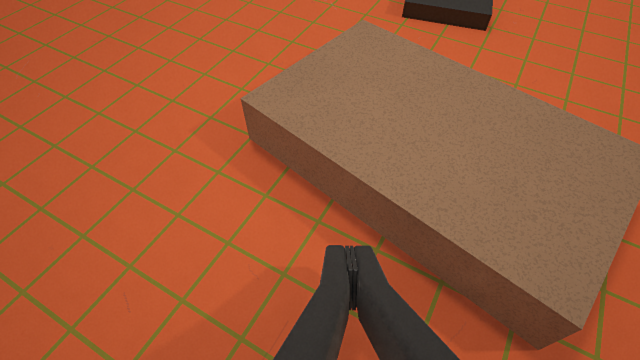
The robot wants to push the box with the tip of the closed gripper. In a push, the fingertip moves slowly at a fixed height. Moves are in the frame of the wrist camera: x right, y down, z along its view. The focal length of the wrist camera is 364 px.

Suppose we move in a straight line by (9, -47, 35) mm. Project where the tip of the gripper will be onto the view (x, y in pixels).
(360, 147)

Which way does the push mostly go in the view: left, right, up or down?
up

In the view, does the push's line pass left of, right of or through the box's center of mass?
Left of it

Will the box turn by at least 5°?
Yes
